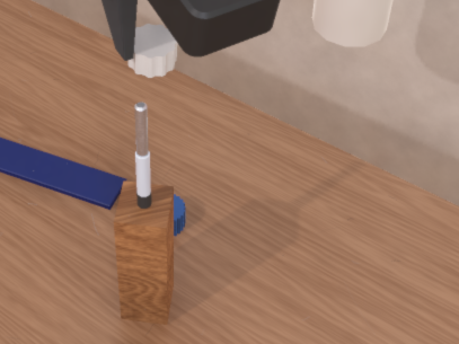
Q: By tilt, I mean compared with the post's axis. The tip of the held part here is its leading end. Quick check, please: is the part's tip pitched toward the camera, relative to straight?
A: No

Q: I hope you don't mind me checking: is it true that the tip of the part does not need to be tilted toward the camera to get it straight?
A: No

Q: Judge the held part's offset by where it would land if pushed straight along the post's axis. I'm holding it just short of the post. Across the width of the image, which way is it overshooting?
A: To the right.

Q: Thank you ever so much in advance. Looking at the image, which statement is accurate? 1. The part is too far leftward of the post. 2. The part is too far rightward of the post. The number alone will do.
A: 2

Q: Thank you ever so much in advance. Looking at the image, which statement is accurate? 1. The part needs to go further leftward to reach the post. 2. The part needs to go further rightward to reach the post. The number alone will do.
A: 1

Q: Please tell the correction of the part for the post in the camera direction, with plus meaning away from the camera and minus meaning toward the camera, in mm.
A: -29.7 mm

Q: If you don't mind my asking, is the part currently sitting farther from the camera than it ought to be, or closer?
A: farther

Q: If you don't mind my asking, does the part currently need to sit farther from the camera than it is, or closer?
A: closer
